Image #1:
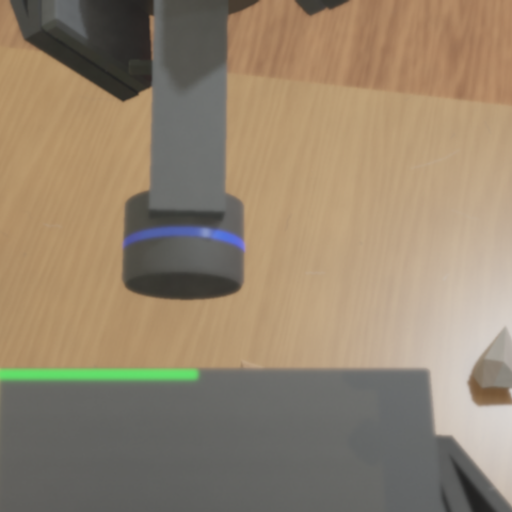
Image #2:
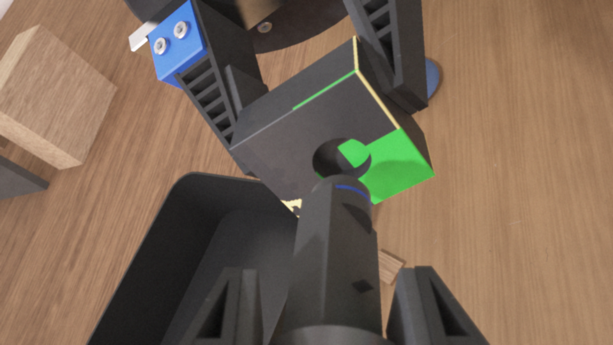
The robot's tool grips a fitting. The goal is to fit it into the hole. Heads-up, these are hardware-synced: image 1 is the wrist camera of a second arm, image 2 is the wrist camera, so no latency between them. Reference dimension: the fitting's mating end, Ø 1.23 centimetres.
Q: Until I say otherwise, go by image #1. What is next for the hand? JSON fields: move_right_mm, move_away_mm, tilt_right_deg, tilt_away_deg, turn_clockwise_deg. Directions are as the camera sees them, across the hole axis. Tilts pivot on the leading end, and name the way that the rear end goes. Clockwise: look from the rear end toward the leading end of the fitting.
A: {"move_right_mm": -0.5, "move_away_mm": -0.1, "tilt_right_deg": -2, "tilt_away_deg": 1, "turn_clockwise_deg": 0}
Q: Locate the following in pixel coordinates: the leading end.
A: (182, 287)
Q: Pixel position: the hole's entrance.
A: (179, 395)
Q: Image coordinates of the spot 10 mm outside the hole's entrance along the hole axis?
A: (178, 295)
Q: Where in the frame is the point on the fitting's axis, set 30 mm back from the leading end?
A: (187, 21)
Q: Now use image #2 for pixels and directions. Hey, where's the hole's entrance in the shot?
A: (342, 162)
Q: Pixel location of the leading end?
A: (340, 196)
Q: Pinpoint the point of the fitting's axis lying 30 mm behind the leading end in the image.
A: (336, 325)
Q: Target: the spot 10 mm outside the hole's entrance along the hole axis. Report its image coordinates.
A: (342, 192)
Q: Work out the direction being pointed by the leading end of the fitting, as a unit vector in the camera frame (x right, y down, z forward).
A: [0.08, -0.64, 0.77]
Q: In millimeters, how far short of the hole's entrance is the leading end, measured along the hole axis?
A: 10.9 mm
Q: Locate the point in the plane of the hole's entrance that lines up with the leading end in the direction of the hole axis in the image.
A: (340, 163)
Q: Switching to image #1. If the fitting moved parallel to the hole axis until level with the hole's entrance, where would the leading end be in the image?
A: (183, 395)
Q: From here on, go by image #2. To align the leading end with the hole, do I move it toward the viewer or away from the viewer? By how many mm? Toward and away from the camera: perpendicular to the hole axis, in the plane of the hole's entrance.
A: Toward, 0.3 mm
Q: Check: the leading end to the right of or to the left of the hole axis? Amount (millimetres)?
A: Left, 0.4 mm
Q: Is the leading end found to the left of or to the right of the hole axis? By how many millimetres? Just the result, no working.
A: Left, 0.4 mm
